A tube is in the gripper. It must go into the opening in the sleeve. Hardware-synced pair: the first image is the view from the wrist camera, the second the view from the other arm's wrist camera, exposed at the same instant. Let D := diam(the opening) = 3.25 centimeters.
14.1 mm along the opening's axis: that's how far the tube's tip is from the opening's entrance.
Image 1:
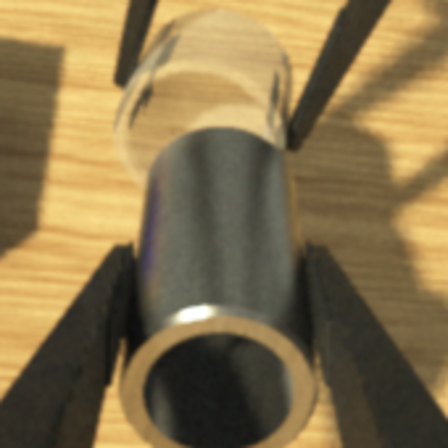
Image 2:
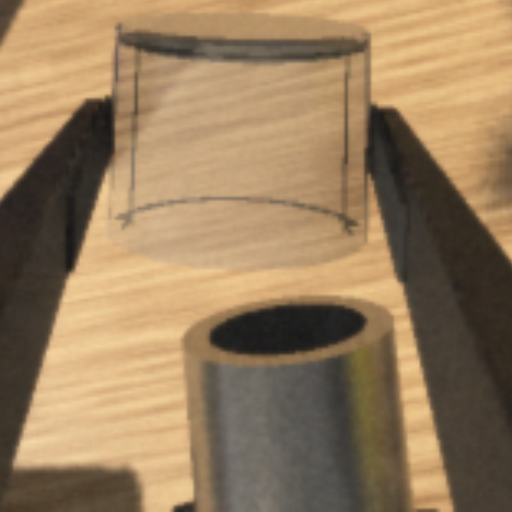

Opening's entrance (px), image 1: (198, 138)
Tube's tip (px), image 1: (220, 192)
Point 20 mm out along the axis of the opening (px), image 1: (182, 189)
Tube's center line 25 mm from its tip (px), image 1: (219, 269)
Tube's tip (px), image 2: (287, 327)
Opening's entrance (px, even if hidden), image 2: (237, 229)
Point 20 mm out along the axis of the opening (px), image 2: (232, 372)
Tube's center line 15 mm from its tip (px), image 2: (298, 436)
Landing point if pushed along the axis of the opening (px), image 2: (290, 228)
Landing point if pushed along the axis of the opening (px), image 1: (229, 156)

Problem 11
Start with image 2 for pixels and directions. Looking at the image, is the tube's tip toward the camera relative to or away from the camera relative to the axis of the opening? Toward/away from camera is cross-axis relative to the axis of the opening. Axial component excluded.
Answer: Away

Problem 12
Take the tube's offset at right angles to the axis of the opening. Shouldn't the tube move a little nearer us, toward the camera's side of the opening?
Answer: Yes

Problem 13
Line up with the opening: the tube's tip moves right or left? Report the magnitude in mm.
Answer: Left, 7.9 mm

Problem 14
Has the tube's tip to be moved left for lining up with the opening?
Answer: Yes

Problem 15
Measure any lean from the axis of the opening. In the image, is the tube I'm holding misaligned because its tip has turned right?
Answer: No

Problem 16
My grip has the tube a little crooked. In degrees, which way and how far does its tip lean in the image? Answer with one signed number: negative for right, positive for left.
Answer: 7°

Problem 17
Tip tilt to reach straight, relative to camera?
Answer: 2° toward the camera.

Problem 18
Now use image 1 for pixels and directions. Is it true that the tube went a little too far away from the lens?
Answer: Yes

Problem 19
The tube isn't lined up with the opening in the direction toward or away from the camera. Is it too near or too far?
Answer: Too far
